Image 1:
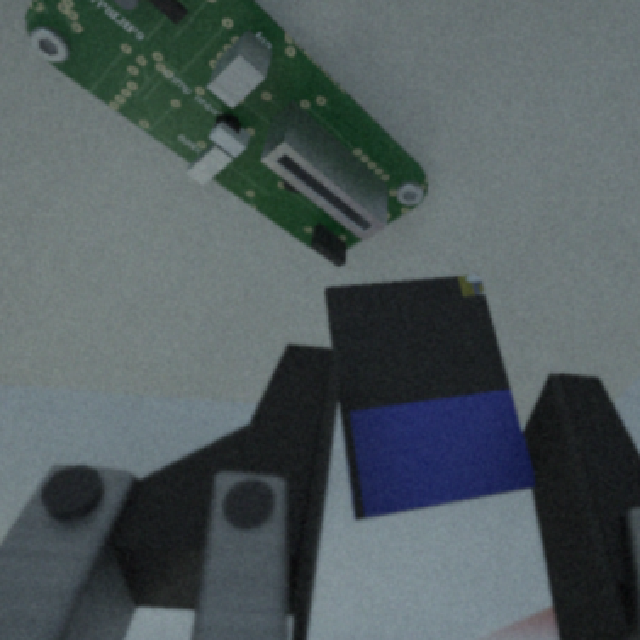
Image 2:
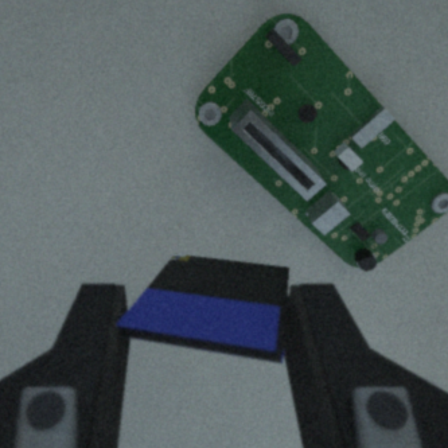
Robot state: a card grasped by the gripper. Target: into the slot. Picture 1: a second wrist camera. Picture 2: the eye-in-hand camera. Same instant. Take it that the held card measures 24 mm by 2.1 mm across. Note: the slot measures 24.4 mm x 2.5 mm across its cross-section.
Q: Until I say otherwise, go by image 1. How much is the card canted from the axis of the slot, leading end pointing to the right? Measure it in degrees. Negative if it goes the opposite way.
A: -11
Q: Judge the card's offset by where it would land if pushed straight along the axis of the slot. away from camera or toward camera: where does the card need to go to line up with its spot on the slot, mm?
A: away from camera, 12 mm
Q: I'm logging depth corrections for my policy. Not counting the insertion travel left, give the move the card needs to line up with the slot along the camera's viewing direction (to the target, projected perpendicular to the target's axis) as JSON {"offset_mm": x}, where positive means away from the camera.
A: {"offset_mm": 12}
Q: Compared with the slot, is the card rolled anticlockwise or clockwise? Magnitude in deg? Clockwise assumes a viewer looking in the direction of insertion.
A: anticlockwise, 42°
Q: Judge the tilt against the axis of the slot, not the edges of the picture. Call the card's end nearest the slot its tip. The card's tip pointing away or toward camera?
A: toward
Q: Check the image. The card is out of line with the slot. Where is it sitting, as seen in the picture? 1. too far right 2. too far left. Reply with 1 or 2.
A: 1
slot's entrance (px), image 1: [327, 196]
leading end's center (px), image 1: [403, 282]
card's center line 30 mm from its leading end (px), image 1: [444, 487]
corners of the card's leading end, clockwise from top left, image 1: [324, 286], [479, 273], [476, 279], [324, 292]
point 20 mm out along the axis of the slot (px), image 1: [318, 270]
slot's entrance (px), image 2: [280, 157]
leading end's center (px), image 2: [230, 264]
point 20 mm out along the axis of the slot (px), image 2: [293, 187]
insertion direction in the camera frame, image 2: [0.04, -0.47, 0.88]
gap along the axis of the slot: 0.032 m
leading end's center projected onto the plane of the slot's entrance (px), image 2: [225, 201]
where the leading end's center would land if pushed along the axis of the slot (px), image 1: [403, 153]
